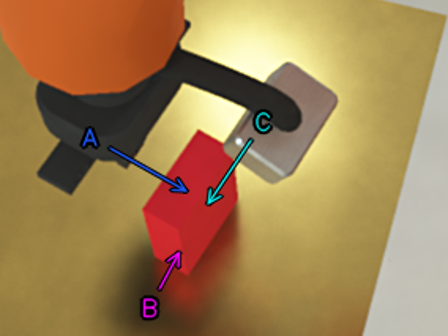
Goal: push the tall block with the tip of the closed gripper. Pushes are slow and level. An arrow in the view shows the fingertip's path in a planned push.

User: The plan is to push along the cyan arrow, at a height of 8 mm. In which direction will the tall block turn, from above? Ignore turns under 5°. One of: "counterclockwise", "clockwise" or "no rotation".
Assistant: no rotation
